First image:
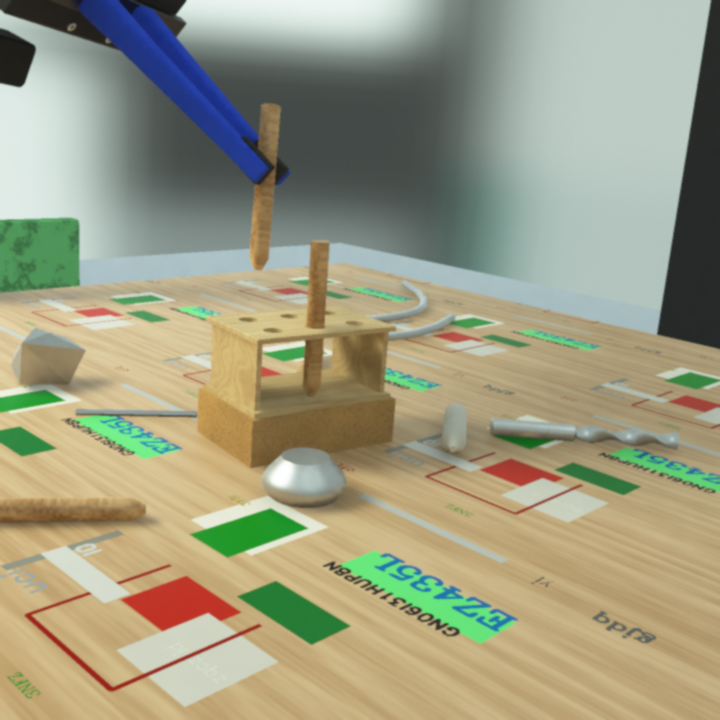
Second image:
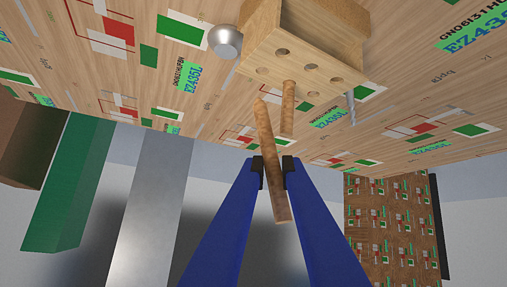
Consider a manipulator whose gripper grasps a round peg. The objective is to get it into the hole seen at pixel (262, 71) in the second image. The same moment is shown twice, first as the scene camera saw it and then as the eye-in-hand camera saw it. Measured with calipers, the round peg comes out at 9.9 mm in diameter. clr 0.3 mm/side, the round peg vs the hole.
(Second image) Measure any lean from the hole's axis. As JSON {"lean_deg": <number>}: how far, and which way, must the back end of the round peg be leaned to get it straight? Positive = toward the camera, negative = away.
{"lean_deg": -7}
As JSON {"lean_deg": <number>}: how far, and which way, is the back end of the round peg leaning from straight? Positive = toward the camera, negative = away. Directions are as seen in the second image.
{"lean_deg": 7}
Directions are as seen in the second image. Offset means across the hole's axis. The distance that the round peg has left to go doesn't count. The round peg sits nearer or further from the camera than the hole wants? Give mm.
Nearer, 10.0 mm.
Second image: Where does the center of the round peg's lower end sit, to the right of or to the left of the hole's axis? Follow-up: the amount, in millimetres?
0.9 mm left
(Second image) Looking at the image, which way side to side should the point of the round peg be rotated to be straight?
Right
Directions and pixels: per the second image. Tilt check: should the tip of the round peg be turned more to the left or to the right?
right
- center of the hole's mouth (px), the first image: [273, 330]
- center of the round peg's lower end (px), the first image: [258, 269]
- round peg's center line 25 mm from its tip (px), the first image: [261, 221]
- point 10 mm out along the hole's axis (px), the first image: [274, 311]
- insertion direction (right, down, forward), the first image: [-0.07, 0.96, 0.26]
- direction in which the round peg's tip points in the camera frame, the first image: [-0.08, 1.00, -0.02]
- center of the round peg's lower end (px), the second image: [258, 99]
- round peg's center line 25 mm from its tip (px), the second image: [264, 130]
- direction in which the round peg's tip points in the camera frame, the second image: [-0.16, -0.88, 0.44]
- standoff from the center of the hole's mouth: 30.4 mm
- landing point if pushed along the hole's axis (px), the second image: [262, 62]
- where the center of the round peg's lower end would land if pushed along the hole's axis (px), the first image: [255, 327]
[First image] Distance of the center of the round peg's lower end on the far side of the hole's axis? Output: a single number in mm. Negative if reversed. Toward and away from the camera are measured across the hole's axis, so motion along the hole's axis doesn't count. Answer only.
4.3
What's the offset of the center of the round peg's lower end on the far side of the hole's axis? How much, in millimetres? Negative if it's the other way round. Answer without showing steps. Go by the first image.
4.3
